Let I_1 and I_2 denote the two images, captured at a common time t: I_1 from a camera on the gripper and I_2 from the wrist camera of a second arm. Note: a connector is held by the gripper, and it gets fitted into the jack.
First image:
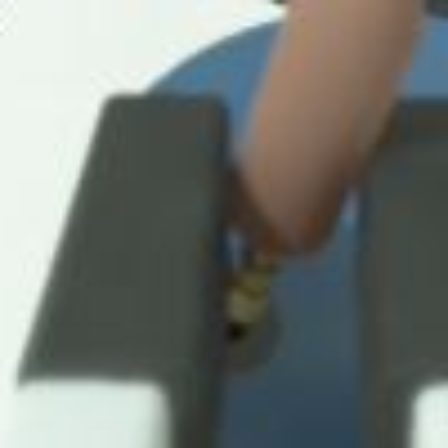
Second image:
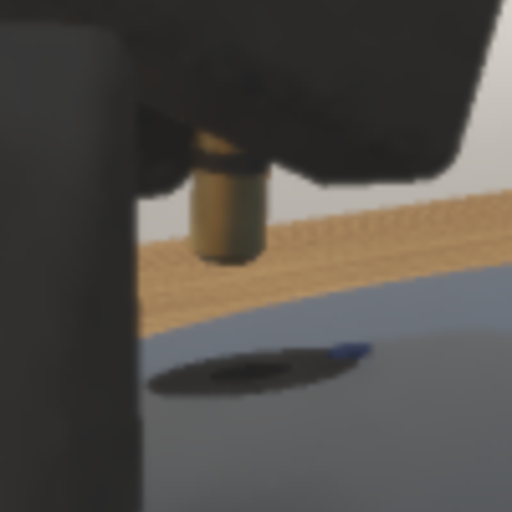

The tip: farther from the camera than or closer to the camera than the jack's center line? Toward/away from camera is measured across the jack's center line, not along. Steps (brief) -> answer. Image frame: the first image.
The first image: tip at (241, 307), jack at (227, 324)
The second image: tip at (226, 259), jack at (252, 373)
Let g be the gap along the axis, d the offset away from the first image's camera, and s the offset to the right in the first image
s ≈ 1.0 mm
In the first image it looks 1.6 mm out along the axis: 0.47 g + 0.88 d - 0.01 s = 1.6
In the second image it looks 5.2 mm out along the axis: 0.98 g + 0.09 d - 0.17 s = 5.2
Solving: g = 5.6 mm, d = -1.2 mm
So: closer

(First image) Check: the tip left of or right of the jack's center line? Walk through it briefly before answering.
Tip at (241, 307), jack at (227, 324)
Gap along the axis ≈ 5.6 mm
Pushed straight in, it lands at (237, 337)
Its miss has a component of 11.7 px right
Scale that way ≈ 11.23 px/mm
Offset = 11.7 / 11.23 = 1.0 mm
So: right

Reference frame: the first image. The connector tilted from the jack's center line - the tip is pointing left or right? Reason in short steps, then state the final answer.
Tip at (241, 307)
30 mm back along its center line: (334, 71)
If it were straight, that would be at (267, 98)
The difference has a component of 63.6 px right
At about 14.47 px/mm, that's 63.6 / 14.47 = 4.4 mm
Its top leans asin(4.4 / 30) = 8° that way, so its tip points left
So: left

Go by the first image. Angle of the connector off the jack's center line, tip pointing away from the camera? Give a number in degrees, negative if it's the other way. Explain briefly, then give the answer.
Tip at (241, 307)
30 mm back along its center line: (334, 71)
If it were straight, that would be at (267, 98)
The difference has a component of 39.3 px farther from the camera
At about 11.54 px/mm, that's 39.3 / 11.54 = 3.4 mm
Its top leans asin(3.4 / 30) = 7° that way, so its tip points closer to the camera
So: -7

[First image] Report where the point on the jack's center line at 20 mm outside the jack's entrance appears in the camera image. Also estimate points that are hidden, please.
(240, 204)

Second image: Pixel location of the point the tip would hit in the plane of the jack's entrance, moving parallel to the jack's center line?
(241, 380)
